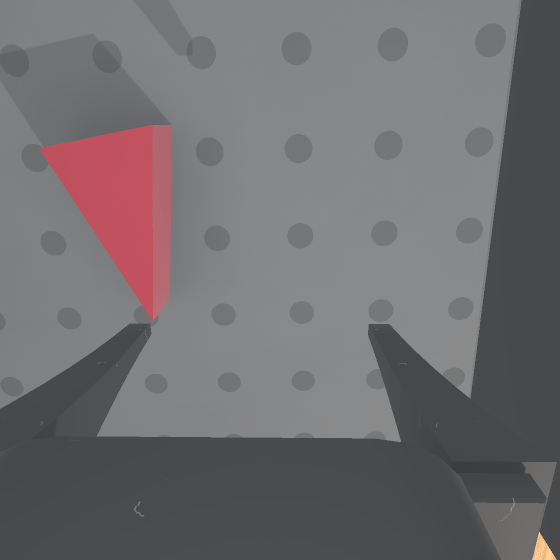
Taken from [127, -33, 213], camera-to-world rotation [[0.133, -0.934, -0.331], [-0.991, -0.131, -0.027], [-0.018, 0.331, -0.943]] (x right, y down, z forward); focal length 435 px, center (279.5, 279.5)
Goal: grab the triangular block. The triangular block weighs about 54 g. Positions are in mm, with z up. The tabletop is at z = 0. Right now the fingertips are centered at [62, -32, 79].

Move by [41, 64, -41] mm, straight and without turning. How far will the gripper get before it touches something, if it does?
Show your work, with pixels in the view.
Path of the gripper's tip: [259, 328] to [116, 168]
Height above the table: 79 mm to 38 mm
Nothing is in the way.
Answer: All the way
